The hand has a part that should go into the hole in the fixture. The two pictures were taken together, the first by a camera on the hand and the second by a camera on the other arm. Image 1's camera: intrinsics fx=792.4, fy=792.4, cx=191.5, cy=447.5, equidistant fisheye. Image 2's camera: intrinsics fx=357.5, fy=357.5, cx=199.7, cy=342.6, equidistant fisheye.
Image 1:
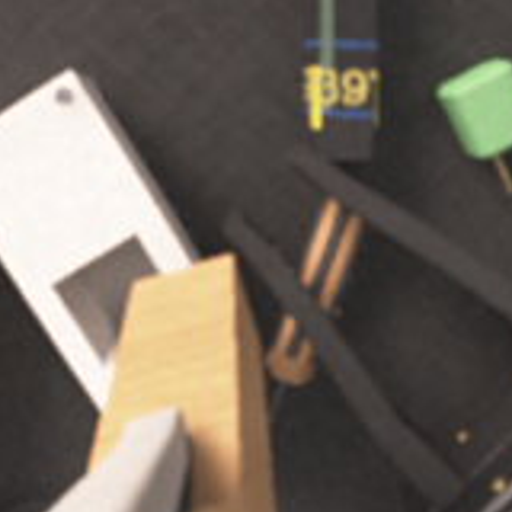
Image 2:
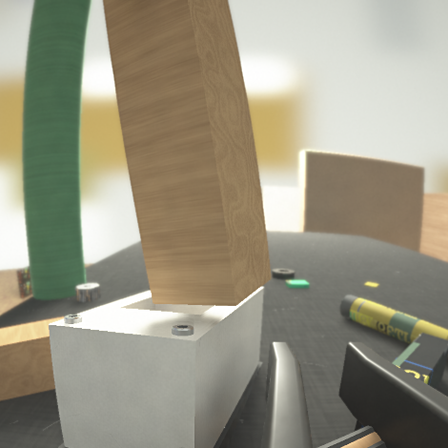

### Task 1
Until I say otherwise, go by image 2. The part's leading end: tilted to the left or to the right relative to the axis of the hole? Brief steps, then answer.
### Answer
Leading end at (214, 290)
50 mm back along its center line: (190, 133)
If it were straight, that would be at (217, 135)
The difference has a component of 27.9 px to the left
At about 3.29 px/mm, that's 27.9 / 3.29 = 8.5 mm
Its back end leans asin(8.5 / 50) = 10° that way, so its leading end points to the right
So: Right
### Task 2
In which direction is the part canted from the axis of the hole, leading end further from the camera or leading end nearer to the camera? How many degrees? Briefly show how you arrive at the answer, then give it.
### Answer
If it were straight, the part would be seen about 82° from end-on
It's seen about 75° from end-on
Its back end leans 82 - 75 = 7° nearer to the camera, so its leading end points further from the camera
So: Further, 7 deg
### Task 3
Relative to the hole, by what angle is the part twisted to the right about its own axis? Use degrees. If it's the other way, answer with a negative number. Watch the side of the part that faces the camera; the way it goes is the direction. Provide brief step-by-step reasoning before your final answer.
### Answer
Across its leading end, its midline runs from (178, 290) to (255, 291)
Matched to the hole, that would run from (173, 292) to (258, 288)
So it's rolled about 13° to the left
So: -13
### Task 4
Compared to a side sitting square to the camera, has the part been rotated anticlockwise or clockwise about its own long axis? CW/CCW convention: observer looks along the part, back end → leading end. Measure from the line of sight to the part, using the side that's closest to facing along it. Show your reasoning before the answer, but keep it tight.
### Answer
Across its leading end, its midline runs from (178, 290) to (255, 291)
Square to the camera, that would run from (170, 296) to (258, 284)
So it's rolled about 31° clockwise
So: Clockwise
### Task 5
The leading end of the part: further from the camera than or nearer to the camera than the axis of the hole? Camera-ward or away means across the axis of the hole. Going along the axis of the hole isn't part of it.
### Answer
Nearer
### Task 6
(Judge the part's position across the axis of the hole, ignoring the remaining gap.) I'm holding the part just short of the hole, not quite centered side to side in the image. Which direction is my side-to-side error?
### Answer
Rightward.
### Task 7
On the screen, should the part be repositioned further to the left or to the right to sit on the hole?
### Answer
It should be repositioned further to the left.
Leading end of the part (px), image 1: (198, 312)
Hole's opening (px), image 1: (119, 301)
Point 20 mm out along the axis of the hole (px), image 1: (112, 317)
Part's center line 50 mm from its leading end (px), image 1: (192, 402)
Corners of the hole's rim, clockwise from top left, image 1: (49, 284), (136, 231), (189, 319), (103, 368)
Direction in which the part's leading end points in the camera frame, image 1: [0.03, -0.56, 0.83]
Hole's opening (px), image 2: (174, 303)
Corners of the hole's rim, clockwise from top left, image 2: (118, 308), (155, 295), (224, 300), (200, 314)
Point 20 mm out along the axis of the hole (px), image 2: (174, 250)
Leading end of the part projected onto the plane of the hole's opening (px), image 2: (213, 314)
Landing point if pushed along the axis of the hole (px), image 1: (198, 306)
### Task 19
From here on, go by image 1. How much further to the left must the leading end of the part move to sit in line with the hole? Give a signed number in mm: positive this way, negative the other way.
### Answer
23.3
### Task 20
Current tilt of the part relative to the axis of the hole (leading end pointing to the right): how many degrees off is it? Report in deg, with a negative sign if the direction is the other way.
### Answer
1
